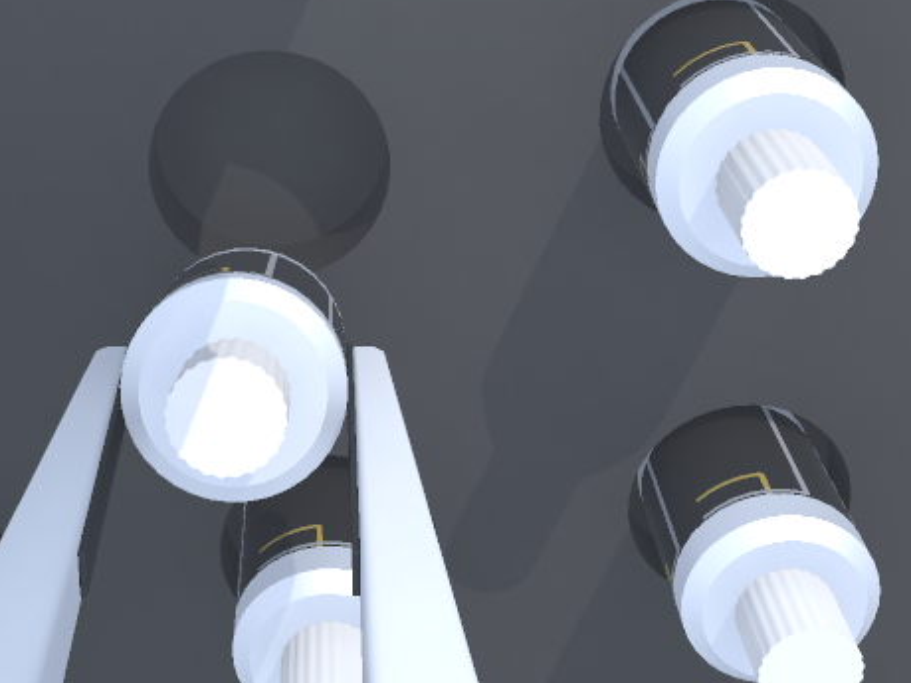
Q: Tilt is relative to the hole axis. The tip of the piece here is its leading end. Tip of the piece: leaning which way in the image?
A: Right

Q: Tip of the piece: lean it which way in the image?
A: Left

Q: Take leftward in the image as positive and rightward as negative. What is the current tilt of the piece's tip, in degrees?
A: -2°

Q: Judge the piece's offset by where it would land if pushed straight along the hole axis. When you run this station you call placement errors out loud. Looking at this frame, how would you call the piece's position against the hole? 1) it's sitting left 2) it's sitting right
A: 1

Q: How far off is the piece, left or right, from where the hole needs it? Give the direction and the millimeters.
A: 1 mm left

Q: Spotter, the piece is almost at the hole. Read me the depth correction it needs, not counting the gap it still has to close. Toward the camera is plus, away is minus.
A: +20 mm

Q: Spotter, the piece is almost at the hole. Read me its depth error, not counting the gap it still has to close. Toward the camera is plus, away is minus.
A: -20 mm

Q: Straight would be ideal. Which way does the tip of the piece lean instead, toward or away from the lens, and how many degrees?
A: Away from the lens, 16°
